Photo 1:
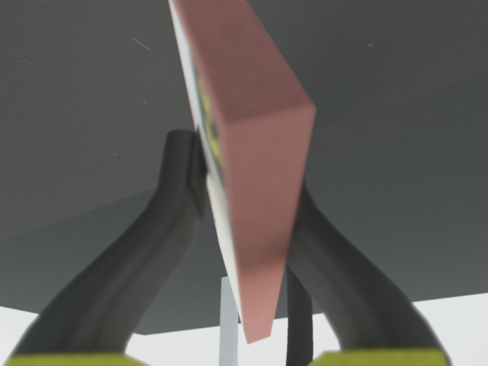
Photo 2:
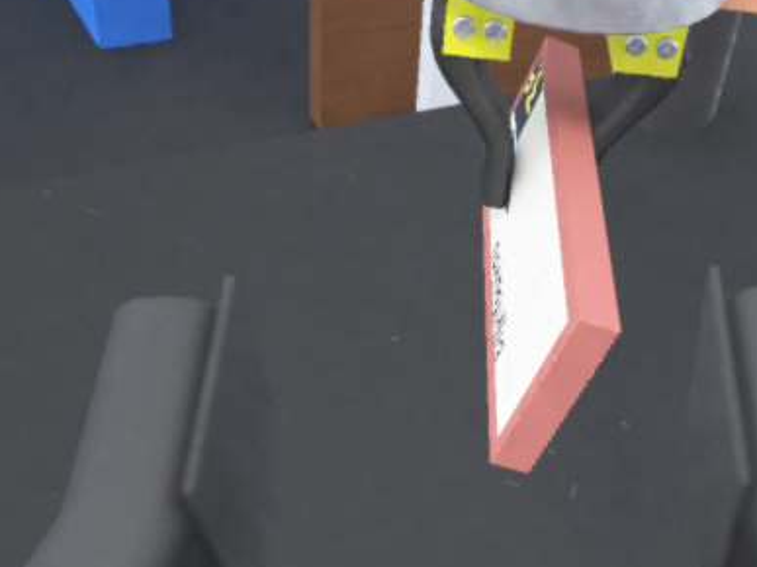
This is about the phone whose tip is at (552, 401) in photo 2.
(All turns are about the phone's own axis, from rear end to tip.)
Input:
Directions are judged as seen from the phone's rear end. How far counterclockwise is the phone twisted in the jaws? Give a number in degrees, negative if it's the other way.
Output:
17
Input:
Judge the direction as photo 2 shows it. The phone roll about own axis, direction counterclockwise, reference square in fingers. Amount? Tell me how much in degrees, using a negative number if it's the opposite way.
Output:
-17
